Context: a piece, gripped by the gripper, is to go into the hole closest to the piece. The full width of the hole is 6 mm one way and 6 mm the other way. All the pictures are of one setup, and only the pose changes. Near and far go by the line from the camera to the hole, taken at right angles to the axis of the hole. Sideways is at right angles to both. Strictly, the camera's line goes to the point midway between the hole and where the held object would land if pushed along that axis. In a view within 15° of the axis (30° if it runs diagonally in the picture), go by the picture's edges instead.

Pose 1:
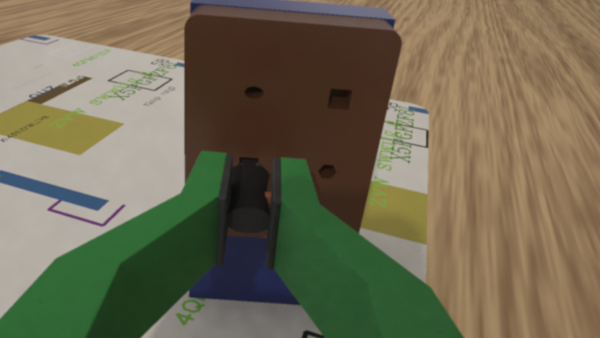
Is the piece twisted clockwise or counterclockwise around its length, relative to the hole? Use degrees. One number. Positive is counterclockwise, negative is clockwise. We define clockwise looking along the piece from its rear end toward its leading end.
0

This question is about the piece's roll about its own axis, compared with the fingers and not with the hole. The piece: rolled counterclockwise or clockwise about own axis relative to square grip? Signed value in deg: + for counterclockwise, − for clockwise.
0

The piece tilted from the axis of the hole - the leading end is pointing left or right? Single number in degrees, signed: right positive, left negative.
-2

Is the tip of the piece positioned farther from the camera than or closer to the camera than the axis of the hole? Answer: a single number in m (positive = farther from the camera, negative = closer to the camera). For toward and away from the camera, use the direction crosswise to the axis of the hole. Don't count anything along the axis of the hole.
-0.0030
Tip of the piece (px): (249, 165)
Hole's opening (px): (248, 165)
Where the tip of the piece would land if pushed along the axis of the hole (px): (249, 157)
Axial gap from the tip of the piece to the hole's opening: 0.0046 m

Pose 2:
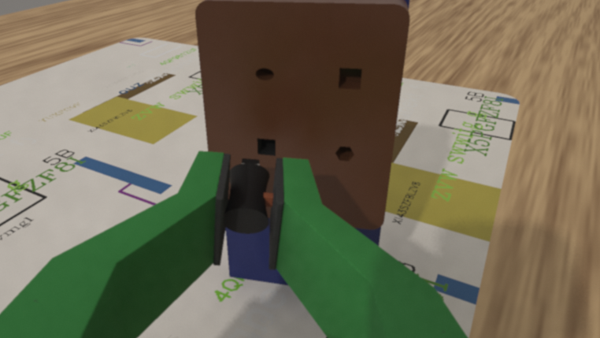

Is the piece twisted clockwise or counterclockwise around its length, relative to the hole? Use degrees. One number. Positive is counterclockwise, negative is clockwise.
-6

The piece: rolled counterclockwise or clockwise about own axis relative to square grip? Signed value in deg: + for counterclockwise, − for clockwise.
0

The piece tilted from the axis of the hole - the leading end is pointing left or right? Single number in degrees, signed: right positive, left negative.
-10

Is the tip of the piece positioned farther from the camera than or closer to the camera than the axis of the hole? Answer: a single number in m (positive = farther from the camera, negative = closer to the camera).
+0.0009
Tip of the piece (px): (250, 164)
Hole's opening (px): (266, 147)
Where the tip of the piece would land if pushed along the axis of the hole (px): (258, 146)
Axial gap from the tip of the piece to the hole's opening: 0.0117 m

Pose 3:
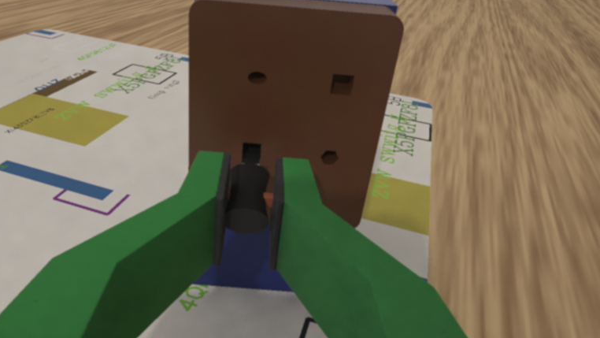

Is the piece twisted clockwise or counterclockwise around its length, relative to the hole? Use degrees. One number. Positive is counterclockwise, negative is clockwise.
0

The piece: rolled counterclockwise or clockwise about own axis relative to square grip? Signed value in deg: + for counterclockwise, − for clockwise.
0

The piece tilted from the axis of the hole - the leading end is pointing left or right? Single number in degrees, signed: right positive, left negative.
0

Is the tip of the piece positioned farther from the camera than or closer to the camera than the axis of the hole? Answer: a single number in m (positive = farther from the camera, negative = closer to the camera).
0.0000
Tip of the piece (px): (250, 164)
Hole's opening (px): (251, 151)
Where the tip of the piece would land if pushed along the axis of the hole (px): (251, 151)
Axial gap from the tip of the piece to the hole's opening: 0.0083 m

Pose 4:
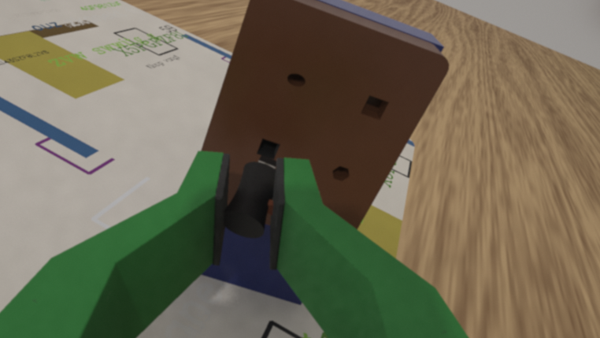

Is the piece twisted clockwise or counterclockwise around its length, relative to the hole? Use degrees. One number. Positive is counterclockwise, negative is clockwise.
+1

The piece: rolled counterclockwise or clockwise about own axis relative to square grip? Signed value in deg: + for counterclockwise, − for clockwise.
-13

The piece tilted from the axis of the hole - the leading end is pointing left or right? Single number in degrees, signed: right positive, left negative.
+10

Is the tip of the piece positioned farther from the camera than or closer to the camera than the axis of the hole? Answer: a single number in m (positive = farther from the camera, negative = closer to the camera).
-0.0003
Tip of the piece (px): (267, 163)
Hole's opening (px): (268, 149)
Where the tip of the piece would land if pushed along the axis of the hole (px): (269, 148)
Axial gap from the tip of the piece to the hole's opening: 0.0092 m
